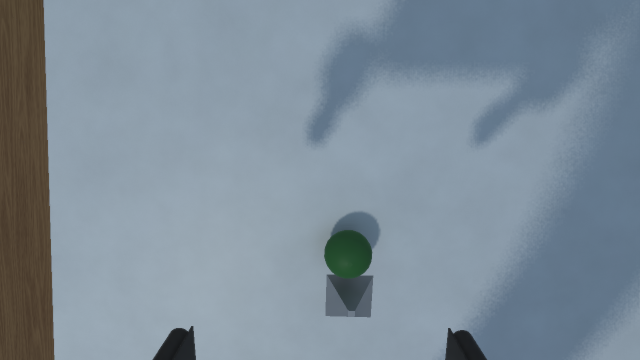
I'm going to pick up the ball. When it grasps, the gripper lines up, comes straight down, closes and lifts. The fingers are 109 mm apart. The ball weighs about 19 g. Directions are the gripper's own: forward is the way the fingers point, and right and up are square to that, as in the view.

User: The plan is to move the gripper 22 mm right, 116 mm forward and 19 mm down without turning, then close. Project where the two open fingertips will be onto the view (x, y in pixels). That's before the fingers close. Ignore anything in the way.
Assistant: (278, 263) and (421, 264)

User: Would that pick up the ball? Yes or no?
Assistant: No

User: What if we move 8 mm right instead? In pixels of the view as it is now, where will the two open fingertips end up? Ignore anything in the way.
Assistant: (213, 343) and (464, 345)

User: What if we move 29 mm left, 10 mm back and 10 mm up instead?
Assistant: (112, 337) and (383, 339)
